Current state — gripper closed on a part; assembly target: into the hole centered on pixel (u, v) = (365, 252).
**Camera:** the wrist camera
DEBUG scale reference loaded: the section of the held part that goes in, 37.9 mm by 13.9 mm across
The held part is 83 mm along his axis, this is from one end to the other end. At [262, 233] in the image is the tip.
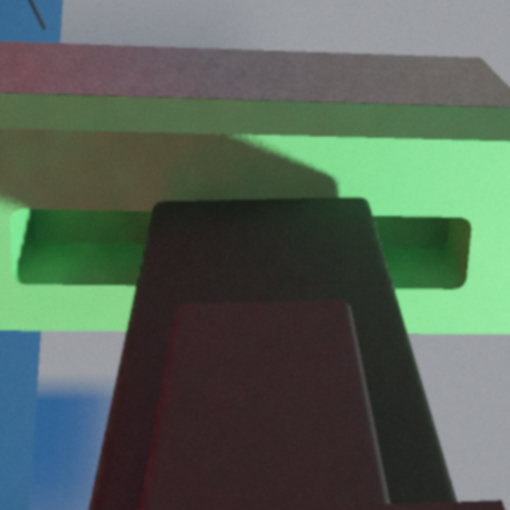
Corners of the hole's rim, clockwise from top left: [261, 213], [473, 217], [466, 289], [258, 287]
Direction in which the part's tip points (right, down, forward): [-0.09, -0.30, 0.95]
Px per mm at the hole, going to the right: 5.5
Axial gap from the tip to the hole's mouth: 3 mm
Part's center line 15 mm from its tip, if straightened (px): [263, 270]
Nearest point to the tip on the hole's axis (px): [367, 260]
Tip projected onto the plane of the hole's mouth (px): [261, 225]
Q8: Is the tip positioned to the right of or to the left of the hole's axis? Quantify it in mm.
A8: 18 mm left
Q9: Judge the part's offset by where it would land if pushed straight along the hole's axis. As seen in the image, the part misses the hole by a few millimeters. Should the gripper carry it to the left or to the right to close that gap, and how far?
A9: To the right, 18 mm
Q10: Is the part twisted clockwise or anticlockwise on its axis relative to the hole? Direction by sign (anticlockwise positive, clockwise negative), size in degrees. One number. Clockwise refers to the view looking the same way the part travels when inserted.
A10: 2.3
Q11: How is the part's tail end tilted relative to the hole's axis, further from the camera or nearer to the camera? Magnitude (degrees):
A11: 2.3 deg further
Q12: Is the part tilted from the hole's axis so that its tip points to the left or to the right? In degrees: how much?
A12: 0.1 deg left
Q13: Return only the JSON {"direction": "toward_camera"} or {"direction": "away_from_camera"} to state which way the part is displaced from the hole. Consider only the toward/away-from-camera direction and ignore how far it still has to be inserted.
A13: {"direction": "toward_camera"}
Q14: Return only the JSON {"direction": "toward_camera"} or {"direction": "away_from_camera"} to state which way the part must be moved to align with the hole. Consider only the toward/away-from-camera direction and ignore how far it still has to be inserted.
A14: {"direction": "away_from_camera"}
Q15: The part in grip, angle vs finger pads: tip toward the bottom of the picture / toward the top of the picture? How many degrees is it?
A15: 4.2 deg up
